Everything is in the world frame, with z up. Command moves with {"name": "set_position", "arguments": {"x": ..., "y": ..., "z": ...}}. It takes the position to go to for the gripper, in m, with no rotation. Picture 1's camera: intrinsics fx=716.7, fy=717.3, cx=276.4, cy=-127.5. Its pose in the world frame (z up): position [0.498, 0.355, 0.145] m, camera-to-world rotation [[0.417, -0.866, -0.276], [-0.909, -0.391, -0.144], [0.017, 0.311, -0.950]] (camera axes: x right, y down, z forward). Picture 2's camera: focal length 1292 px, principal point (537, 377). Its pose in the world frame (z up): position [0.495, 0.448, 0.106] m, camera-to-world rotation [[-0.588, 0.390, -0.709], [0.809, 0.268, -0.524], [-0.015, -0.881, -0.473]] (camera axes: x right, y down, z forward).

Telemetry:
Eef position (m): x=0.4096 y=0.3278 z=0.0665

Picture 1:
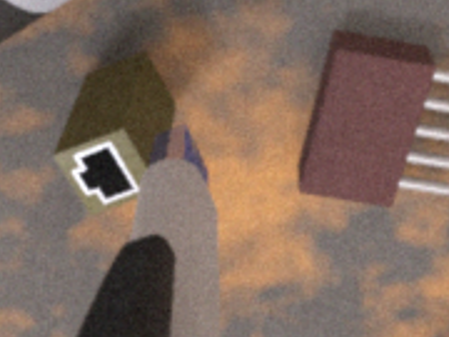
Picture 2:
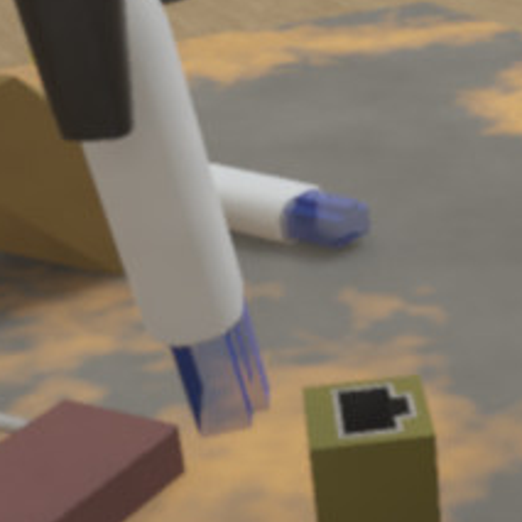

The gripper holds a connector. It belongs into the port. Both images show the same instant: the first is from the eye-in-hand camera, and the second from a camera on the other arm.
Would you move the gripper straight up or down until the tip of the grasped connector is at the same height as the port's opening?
{"name": "set_position", "arguments": {"x": 0.4096, "y": 0.3278, "z": 0.0637}}
